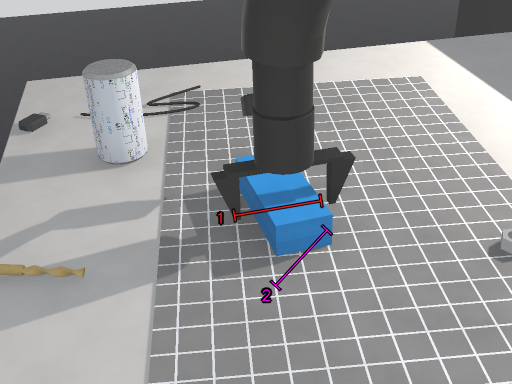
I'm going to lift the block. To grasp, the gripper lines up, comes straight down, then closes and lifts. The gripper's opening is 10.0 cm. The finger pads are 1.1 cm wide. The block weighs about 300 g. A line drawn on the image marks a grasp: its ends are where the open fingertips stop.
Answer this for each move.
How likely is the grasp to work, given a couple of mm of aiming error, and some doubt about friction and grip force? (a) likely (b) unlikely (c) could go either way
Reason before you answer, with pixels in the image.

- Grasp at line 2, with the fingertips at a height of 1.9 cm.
Open fingertips: [275, 285] and [327, 230]
Way in: a finger hits the block at [332, 214].
Answer: b
